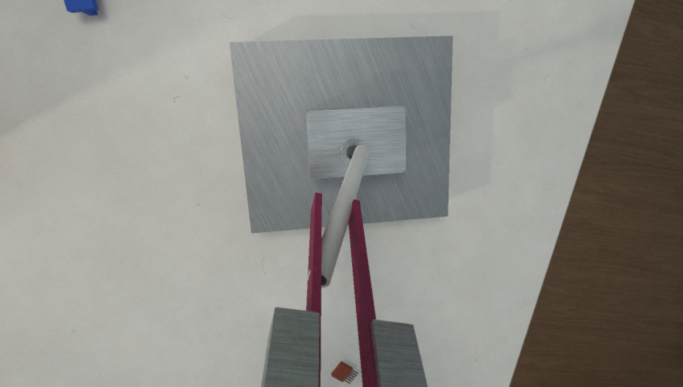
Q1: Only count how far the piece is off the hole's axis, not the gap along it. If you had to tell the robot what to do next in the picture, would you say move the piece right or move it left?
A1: I'd say move it left.
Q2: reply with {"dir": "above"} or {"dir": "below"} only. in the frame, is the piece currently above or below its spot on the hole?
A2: {"dir": "above"}
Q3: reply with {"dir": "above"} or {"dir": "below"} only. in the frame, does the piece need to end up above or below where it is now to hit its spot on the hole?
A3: {"dir": "below"}
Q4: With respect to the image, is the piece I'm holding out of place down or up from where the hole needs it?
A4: up
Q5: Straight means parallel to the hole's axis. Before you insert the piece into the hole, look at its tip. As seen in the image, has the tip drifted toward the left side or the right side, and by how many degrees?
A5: The right side, 18 degrees
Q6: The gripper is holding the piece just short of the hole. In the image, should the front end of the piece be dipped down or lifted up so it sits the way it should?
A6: down
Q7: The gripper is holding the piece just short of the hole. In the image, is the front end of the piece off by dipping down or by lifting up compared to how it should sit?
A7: up
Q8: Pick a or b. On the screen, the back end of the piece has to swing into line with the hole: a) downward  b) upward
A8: b
